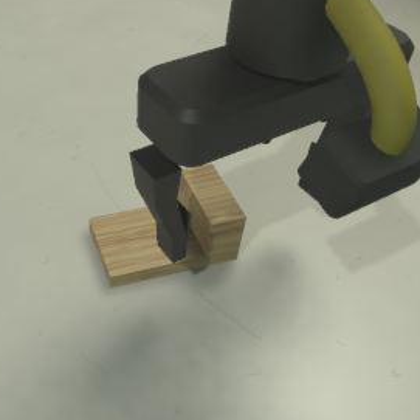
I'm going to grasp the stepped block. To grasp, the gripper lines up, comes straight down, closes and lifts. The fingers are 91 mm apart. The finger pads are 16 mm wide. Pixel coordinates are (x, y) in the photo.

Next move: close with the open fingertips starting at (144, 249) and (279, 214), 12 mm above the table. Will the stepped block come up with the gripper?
Yes
